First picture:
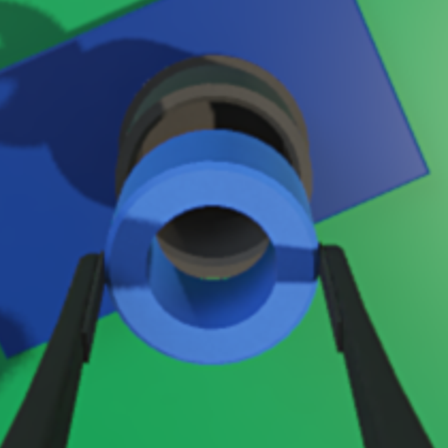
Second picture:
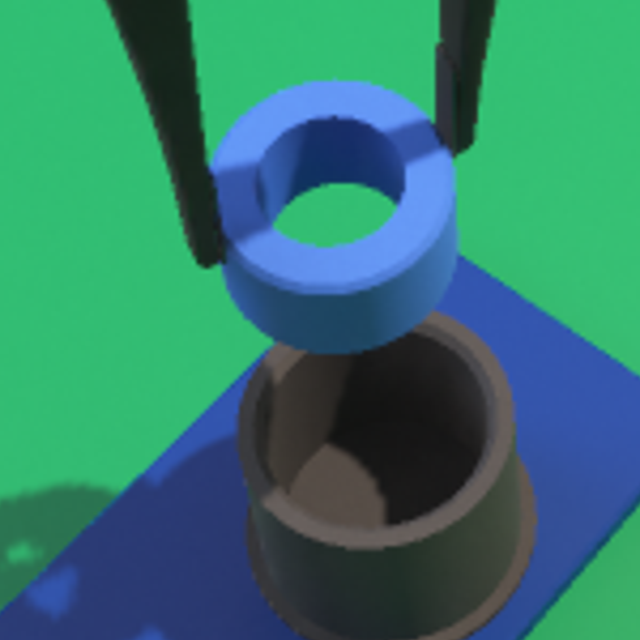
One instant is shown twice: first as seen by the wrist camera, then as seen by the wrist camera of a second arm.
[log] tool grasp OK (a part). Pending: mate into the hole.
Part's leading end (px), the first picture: (213, 223)
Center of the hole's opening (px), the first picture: (214, 181)
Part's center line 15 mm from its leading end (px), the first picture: (211, 267)
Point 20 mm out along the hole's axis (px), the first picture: (214, 212)
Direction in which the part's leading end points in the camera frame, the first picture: [-0.02, -0.17, 0.99]
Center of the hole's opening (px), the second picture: (375, 419)
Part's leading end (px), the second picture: (339, 246)
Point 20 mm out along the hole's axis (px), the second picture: (361, 335)
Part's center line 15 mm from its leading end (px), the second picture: (330, 180)
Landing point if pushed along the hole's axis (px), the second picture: (365, 403)
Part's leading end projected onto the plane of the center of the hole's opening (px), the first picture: (213, 166)
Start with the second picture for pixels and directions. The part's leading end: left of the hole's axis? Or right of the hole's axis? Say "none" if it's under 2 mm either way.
none
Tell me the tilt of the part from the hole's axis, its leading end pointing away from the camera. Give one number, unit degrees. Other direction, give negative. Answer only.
5
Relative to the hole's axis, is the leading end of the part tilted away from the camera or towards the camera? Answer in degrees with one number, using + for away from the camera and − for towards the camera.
5
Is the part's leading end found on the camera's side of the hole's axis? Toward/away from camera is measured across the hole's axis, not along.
No
